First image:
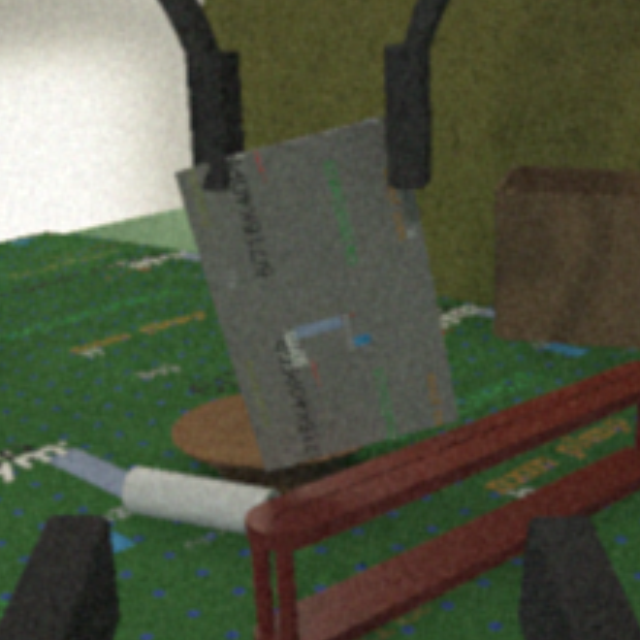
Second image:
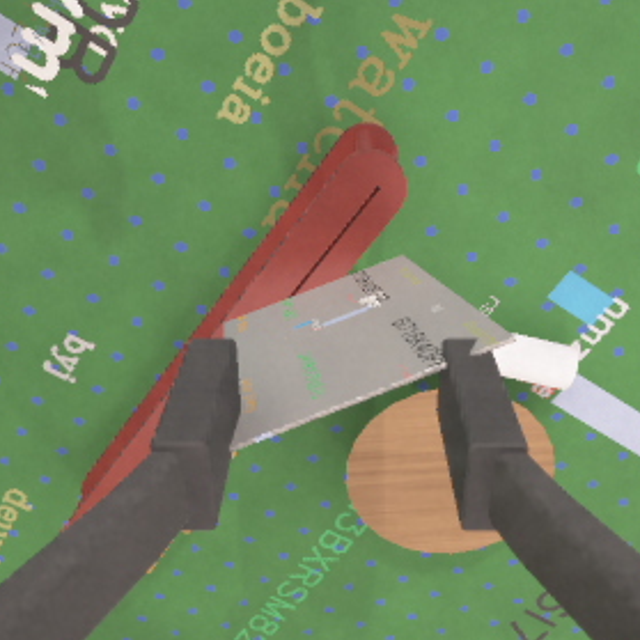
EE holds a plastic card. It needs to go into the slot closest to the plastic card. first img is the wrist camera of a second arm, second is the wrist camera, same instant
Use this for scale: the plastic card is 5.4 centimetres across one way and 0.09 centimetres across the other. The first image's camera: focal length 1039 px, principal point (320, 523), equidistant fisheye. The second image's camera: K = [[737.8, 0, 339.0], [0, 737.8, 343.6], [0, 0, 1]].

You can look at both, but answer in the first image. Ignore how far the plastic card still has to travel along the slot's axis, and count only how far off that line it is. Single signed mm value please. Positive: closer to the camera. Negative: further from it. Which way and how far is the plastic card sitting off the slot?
-4.9
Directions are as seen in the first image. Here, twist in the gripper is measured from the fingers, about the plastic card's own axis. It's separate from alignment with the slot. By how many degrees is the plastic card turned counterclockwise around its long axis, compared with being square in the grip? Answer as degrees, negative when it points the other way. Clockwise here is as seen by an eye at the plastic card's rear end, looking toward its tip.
20
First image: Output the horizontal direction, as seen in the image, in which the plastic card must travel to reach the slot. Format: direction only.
left
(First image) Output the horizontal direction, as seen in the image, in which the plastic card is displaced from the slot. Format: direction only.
right
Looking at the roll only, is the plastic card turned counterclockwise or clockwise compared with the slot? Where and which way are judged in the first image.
Clockwise
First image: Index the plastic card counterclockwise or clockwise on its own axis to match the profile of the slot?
Counterclockwise
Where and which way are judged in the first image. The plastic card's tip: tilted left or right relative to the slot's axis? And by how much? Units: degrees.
Right, 11°
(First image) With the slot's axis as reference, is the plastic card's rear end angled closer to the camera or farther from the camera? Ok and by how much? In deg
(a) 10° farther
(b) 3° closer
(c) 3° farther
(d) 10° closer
d
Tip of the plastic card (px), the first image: (362, 445)
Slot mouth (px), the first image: (353, 484)
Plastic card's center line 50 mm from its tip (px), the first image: (320, 278)
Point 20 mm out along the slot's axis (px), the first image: (351, 415)
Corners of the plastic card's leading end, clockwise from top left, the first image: (270, 469), (453, 420), (454, 421), (271, 470)
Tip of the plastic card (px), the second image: (313, 289)
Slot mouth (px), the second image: (320, 259)
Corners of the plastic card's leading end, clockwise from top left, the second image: (228, 320), (397, 256), (398, 259), (229, 323)
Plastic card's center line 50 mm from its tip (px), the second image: (340, 338)
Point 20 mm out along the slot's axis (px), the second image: (318, 287)
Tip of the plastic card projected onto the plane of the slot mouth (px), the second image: (314, 276)
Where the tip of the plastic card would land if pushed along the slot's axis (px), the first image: (363, 476)
